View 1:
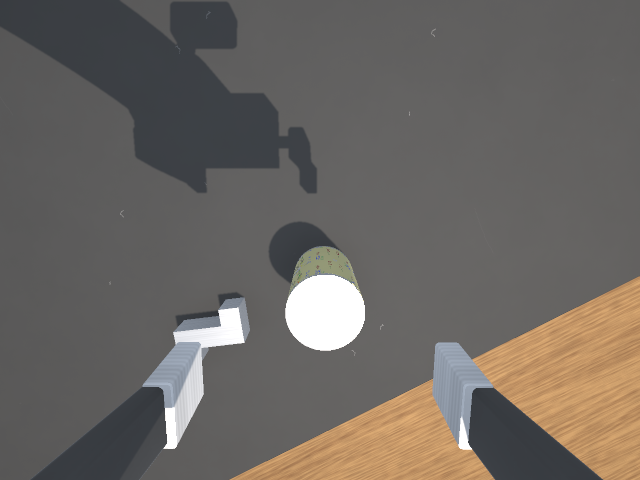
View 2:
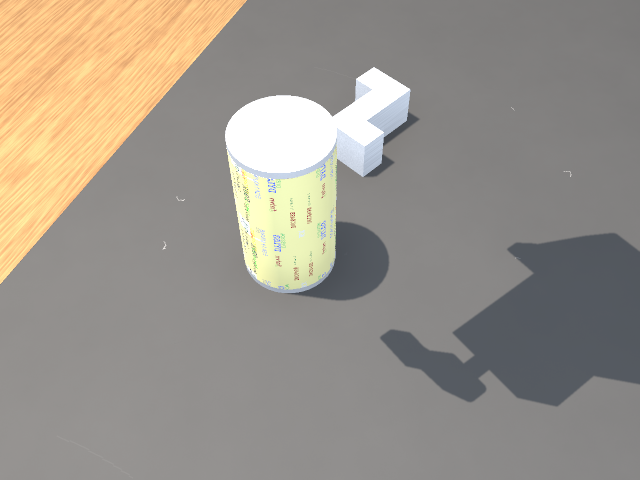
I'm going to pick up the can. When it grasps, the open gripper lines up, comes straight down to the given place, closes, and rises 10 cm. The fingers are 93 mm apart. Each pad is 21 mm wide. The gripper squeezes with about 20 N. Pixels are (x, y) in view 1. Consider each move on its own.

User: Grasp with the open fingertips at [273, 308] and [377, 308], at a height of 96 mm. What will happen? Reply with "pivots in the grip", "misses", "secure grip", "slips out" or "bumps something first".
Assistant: secure grip

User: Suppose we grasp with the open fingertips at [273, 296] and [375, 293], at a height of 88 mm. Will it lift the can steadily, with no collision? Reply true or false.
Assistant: true

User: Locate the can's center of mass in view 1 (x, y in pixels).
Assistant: [324, 290]

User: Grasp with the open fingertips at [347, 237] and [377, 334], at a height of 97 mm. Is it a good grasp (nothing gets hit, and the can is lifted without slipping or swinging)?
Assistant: No.

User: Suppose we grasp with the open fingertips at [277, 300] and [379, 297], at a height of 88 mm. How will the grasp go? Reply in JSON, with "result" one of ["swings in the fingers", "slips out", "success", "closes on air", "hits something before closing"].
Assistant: {"result": "success"}

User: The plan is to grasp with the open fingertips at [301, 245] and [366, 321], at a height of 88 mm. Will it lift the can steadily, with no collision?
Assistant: Yes

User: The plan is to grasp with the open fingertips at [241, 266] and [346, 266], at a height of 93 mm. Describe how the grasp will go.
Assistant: A finger hits the can on the way in.

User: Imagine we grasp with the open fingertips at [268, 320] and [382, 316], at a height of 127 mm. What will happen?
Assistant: The fingers miss it, and close on air.

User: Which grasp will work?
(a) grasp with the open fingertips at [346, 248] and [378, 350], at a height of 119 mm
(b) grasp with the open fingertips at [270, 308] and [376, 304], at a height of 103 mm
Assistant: (b)

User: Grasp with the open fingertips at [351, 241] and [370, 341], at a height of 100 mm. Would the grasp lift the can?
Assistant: No.

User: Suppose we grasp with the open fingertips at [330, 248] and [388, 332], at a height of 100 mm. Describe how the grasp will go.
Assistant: It slips out as the fingers close.

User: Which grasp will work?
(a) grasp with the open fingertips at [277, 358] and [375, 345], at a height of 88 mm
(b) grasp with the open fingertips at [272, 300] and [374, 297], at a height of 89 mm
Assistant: (b)
